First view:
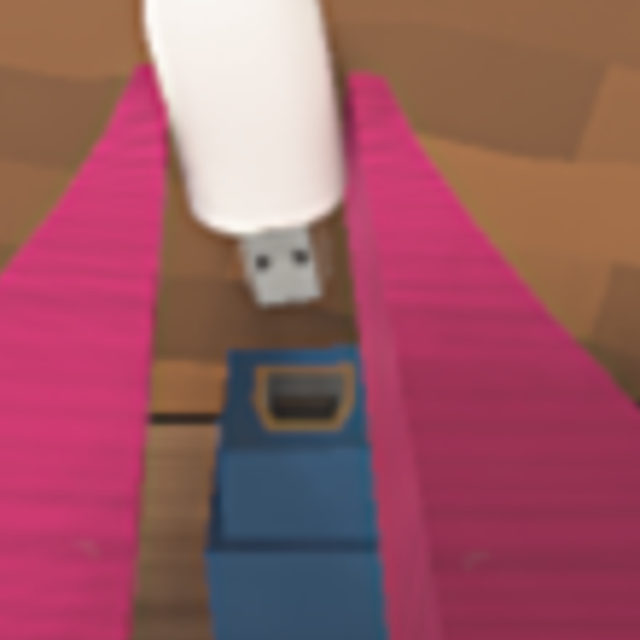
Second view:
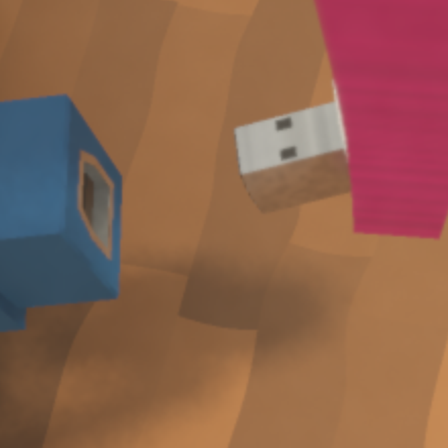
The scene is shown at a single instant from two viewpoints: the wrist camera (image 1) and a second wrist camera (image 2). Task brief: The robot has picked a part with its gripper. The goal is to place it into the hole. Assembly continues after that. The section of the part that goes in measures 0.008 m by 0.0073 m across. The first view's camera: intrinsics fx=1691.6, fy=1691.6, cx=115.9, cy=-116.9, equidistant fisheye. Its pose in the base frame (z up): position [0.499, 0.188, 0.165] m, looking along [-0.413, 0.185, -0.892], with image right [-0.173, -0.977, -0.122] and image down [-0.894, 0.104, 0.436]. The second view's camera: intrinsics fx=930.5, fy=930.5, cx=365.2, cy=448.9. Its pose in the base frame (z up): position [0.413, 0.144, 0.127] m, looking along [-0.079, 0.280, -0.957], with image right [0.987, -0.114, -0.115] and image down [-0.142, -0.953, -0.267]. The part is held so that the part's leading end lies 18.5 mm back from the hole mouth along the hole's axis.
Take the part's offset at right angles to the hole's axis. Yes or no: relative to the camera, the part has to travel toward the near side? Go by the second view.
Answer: No
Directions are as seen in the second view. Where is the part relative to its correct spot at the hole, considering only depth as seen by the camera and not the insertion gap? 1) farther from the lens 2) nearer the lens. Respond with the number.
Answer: 2
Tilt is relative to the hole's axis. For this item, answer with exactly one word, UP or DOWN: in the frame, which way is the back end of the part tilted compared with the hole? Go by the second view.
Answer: UP
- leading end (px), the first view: (289, 275)
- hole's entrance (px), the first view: (304, 397)
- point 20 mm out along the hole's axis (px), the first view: (296, 247)
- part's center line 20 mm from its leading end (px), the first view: (255, 117)
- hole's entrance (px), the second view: (96, 201)
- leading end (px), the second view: (246, 168)
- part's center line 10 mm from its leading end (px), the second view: (332, 145)
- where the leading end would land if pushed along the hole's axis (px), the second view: (87, 185)
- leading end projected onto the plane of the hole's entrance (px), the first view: (297, 413)
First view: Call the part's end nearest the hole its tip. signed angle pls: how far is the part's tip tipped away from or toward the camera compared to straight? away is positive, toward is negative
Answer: +5.1°
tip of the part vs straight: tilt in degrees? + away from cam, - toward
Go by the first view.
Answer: +5.1°
